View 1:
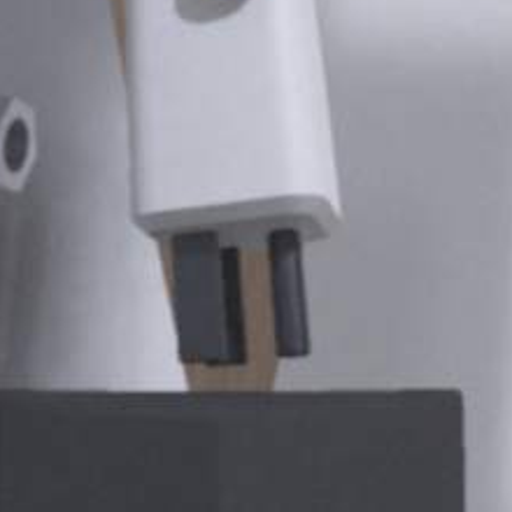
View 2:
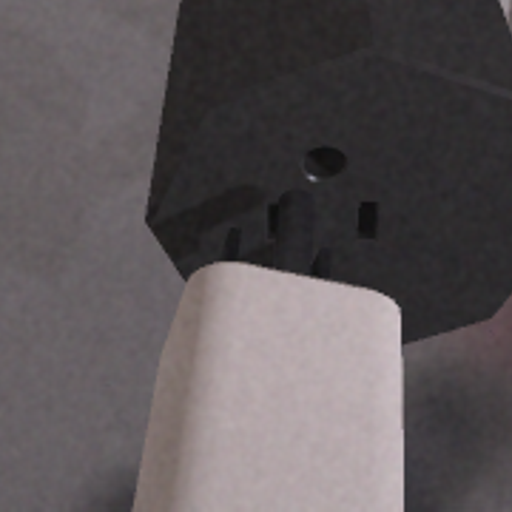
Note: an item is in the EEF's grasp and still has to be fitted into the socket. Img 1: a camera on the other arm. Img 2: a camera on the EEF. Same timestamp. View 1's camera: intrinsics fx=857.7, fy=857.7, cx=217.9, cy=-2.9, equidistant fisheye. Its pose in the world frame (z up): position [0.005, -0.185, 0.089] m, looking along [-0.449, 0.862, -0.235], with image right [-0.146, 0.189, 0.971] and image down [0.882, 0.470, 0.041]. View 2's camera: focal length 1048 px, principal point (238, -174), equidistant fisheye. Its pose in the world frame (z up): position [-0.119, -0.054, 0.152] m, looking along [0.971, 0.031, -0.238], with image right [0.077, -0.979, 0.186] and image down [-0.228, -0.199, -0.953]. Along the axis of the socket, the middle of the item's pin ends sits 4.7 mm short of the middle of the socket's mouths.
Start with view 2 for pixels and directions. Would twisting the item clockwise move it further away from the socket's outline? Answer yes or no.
Yes

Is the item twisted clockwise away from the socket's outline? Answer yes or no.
Yes

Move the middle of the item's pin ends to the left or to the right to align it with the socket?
right

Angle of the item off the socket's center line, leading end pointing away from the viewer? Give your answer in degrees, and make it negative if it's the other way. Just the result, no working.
-4

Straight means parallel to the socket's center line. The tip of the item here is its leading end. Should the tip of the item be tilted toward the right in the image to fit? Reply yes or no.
no

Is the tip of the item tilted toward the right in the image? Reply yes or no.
yes

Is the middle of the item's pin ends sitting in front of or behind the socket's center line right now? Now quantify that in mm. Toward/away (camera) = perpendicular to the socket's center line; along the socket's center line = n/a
1 mm behind

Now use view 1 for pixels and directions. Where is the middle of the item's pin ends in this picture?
(251, 361)

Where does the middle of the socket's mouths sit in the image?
(264, 396)

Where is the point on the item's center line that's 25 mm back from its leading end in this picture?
(238, 188)

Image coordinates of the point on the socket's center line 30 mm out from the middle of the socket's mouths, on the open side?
(262, 175)

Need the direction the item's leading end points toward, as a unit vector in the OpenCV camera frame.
[0.07, 0.88, -0.47]

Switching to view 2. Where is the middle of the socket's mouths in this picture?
(322, 196)

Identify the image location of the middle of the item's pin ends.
(285, 227)

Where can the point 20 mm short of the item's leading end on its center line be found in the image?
(275, 344)

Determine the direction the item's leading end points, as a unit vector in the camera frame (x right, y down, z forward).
[0.09, -0.43, 0.90]

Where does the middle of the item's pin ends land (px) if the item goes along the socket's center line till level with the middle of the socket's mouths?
(285, 204)

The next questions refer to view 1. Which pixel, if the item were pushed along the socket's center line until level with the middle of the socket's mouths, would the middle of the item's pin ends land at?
(251, 394)

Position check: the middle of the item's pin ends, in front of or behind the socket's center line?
behind

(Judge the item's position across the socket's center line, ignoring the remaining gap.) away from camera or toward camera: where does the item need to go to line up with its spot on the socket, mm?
toward camera, 5 mm
